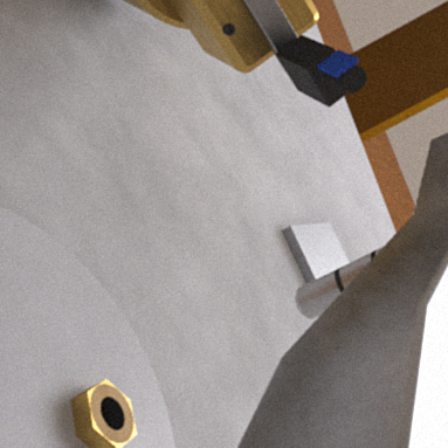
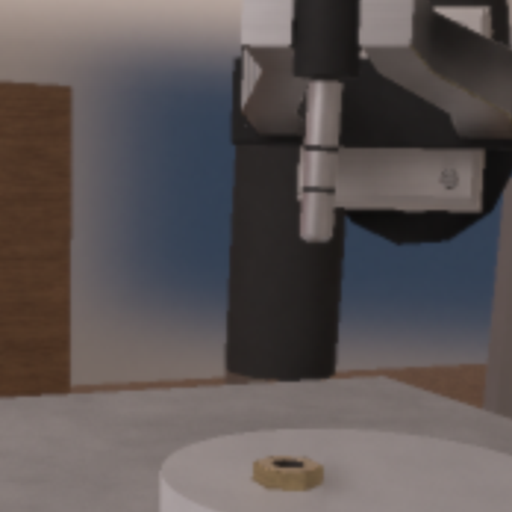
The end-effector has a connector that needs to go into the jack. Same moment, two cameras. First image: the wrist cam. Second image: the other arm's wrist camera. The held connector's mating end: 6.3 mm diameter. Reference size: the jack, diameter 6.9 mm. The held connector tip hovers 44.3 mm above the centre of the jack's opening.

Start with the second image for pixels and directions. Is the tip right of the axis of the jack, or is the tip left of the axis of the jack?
right
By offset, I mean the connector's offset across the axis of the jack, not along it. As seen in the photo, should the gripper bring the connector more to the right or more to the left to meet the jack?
It should bring it more to the left.
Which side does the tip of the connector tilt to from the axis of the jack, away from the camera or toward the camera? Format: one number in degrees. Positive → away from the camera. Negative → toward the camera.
-2
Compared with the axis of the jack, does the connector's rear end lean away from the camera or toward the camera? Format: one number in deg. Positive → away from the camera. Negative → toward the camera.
2
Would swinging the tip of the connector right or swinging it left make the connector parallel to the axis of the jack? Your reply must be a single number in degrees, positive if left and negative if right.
0
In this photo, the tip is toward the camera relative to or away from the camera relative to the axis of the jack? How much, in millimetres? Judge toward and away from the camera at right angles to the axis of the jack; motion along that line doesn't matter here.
0.5 mm away
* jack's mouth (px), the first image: (112, 413)
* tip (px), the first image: (301, 305)
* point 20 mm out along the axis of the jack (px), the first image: (200, 368)
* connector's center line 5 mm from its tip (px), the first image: (324, 294)
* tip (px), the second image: (315, 240)
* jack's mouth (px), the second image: (288, 464)
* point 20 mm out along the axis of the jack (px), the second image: (293, 365)
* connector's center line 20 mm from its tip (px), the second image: (322, 132)
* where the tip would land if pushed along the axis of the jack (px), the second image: (302, 464)
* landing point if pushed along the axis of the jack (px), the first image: (102, 407)
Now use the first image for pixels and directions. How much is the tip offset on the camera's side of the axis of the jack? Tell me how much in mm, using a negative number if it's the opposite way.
2.1
